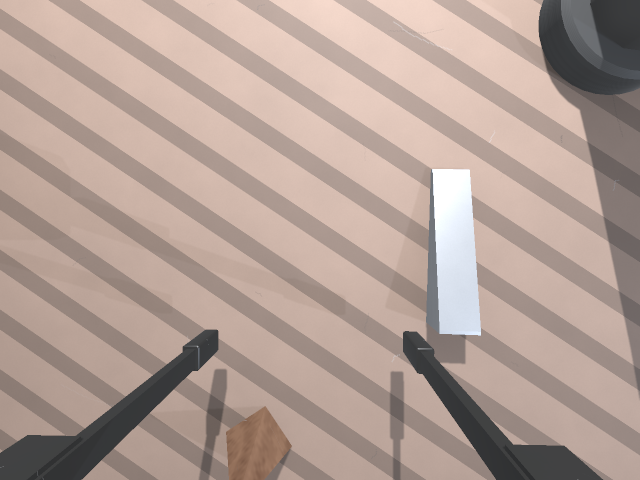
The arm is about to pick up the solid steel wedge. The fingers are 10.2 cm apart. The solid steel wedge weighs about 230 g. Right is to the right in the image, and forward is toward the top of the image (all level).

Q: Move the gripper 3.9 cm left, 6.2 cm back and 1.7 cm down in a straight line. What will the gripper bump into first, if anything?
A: Nothing
